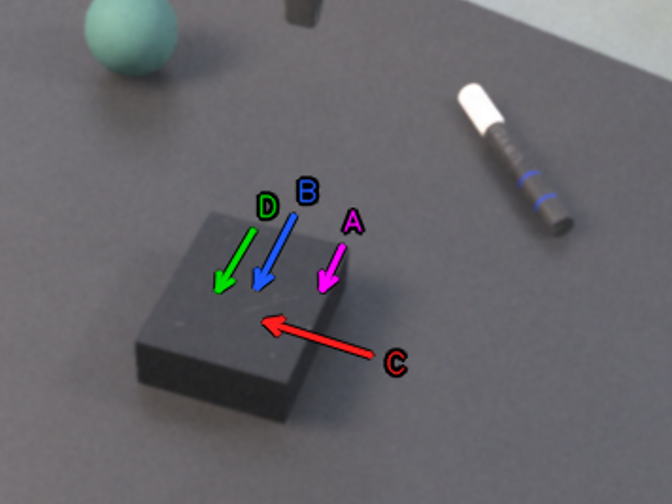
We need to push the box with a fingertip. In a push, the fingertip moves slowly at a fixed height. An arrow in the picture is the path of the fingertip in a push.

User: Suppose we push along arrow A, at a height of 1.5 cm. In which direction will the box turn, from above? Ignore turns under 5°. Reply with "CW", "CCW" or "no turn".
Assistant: CW
